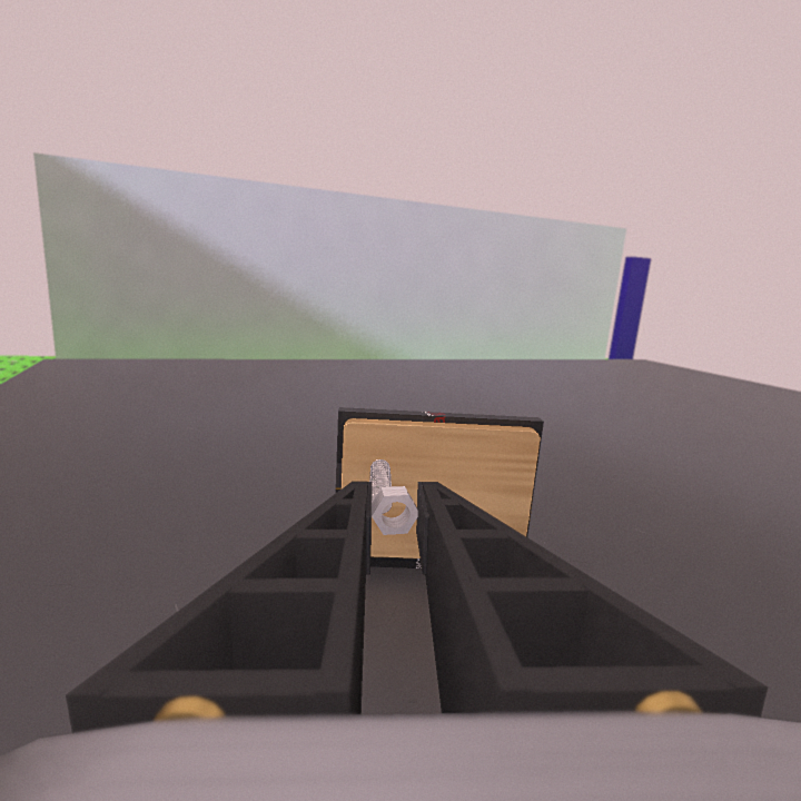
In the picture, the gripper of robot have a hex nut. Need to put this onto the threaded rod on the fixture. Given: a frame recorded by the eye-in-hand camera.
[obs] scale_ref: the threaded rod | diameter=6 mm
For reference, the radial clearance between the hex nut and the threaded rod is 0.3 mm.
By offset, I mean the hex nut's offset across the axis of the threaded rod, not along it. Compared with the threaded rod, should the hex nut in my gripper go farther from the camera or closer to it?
It should go farther from the camera.
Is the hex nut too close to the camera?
Yes.
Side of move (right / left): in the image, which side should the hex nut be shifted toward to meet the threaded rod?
Left
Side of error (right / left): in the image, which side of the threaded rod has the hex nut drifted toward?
Right
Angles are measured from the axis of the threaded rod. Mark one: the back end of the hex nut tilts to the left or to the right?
right
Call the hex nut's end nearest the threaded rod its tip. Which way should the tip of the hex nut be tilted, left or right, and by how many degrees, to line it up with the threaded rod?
Right, 7 degrees
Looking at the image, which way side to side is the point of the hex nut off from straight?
Left
